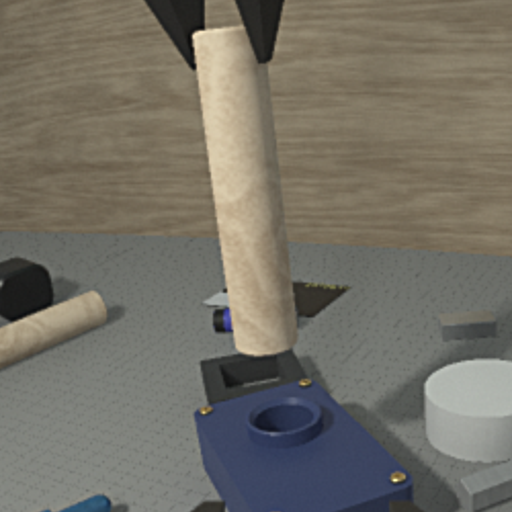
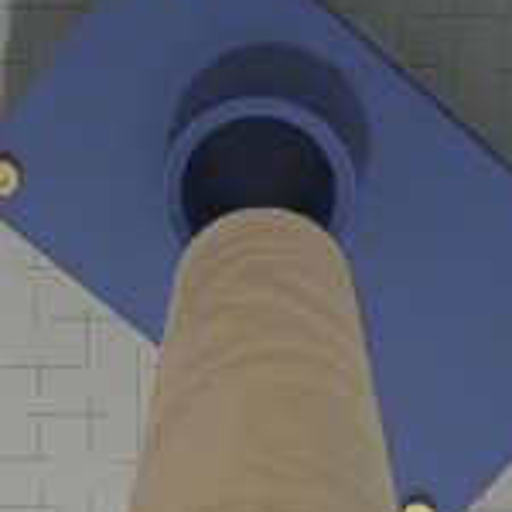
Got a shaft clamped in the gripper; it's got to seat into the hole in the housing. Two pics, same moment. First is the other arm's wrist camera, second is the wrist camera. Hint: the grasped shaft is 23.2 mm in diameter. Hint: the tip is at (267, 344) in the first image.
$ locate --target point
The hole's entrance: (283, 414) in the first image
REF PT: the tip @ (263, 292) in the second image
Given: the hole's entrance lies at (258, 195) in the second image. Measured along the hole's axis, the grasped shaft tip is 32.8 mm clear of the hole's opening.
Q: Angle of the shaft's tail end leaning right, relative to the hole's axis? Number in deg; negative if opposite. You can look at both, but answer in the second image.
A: 0
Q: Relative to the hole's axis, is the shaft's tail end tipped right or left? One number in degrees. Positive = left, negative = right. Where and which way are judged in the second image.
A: 0
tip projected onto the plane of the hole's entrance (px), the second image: (262, 235)
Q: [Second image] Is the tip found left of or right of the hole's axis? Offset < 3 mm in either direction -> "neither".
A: neither
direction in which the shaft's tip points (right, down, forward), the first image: [0.10, 0.91, 0.41]
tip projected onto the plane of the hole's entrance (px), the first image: (277, 421)
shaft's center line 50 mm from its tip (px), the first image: (249, 211)
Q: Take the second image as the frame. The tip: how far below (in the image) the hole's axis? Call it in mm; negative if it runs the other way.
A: 6.0
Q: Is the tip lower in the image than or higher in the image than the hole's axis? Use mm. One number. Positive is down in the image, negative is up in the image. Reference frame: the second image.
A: 6.0
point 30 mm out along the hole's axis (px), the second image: (257, 242)
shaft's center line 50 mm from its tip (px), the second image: (263, 423)
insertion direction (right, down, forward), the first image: [0.10, 0.91, 0.41]
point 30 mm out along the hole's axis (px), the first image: (274, 344)
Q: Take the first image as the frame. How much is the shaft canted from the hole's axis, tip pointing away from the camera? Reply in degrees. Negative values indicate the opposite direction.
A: 0
